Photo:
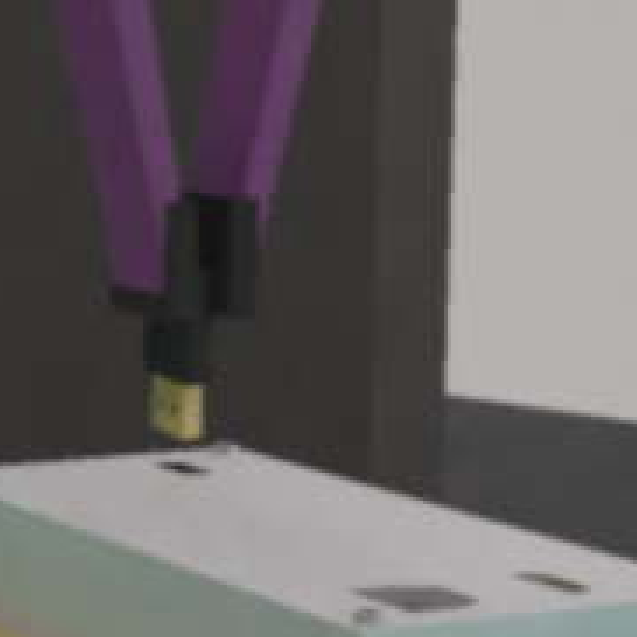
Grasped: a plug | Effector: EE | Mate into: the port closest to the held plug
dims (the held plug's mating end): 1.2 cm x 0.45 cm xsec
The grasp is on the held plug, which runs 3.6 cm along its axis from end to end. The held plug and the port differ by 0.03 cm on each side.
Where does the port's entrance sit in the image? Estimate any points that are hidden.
(182, 468)
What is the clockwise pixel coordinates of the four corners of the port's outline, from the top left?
(156, 464), (177, 462), (209, 472), (188, 474)
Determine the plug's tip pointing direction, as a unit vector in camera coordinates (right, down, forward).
[0.02, 0.97, 0.23]
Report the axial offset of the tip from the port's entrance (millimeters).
7.8 mm
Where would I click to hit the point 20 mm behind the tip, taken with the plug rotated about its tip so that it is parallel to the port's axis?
(178, 337)
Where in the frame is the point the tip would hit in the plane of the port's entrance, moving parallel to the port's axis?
(175, 468)
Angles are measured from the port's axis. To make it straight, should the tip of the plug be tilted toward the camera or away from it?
The tip should be tilted 6° toward the camera.
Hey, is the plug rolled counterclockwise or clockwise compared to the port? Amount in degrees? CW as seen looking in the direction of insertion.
Can't tell exactly from this view: somewhere between 3° clockwise and 25° counterclockwise. A closer look or another angle would help.
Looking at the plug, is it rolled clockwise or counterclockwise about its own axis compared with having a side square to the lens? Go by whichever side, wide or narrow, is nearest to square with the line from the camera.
counterclockwise
